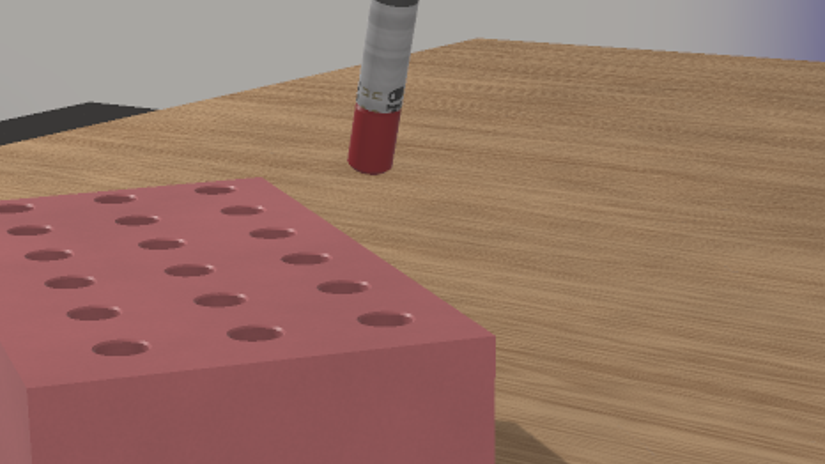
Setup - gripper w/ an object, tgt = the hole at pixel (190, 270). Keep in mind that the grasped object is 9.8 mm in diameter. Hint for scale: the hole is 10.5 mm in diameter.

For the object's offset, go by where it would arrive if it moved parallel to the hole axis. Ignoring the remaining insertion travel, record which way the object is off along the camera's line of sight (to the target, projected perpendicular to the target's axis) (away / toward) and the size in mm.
Away, 3.9 mm

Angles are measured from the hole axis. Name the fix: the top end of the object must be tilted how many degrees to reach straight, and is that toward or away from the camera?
15 degrees away from the camera

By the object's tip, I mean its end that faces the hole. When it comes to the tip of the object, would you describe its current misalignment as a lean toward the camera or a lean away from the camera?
Away

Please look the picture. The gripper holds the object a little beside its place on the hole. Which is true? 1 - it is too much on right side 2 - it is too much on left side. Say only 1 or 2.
1

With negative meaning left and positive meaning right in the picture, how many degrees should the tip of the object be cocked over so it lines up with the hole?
8°

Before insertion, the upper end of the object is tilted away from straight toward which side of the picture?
Right
